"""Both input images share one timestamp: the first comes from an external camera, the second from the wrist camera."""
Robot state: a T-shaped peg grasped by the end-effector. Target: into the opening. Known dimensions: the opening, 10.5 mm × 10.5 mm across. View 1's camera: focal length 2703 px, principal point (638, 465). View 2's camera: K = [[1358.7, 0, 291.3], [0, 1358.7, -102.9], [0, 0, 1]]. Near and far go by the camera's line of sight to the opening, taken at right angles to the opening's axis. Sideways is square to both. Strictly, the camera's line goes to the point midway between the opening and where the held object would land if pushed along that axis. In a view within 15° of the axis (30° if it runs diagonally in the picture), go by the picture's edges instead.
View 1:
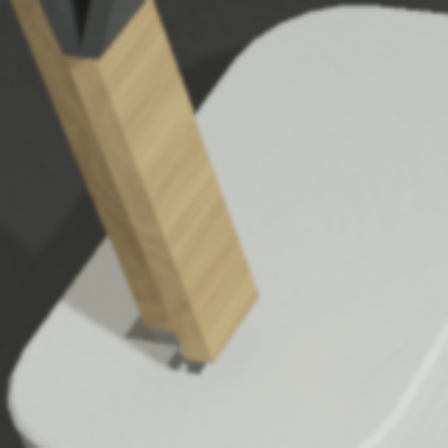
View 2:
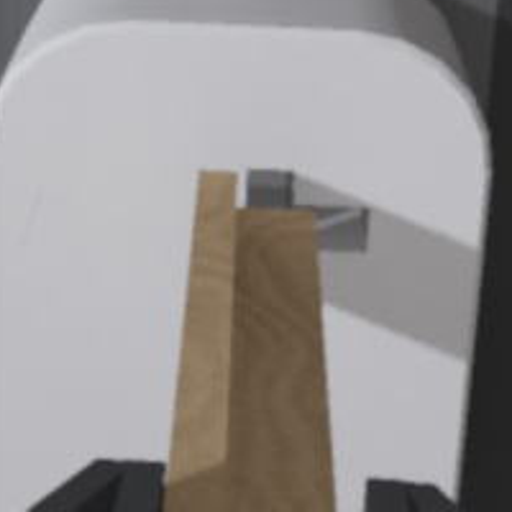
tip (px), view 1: (196, 327)
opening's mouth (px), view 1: (178, 330)
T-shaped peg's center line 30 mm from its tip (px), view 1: (101, 83)
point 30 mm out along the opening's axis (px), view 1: (83, 92)
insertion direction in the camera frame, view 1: [0.16, 0.68, 0.71]
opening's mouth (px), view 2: (306, 227)
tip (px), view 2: (254, 222)
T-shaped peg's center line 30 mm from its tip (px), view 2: (251, 468)
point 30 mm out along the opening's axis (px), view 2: (320, 465)
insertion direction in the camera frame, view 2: [-0.02, -0.26, 0.97]
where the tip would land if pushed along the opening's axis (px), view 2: (255, 202)
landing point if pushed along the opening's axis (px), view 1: (206, 352)
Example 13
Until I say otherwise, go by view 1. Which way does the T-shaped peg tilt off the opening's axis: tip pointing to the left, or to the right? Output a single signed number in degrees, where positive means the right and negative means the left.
0
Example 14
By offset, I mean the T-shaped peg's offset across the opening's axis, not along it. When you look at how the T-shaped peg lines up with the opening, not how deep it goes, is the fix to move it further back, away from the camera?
Yes
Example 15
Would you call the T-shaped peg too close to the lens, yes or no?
Yes
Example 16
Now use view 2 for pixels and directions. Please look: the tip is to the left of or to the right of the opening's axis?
left
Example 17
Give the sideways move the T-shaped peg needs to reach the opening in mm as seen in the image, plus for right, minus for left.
+4.2 mm
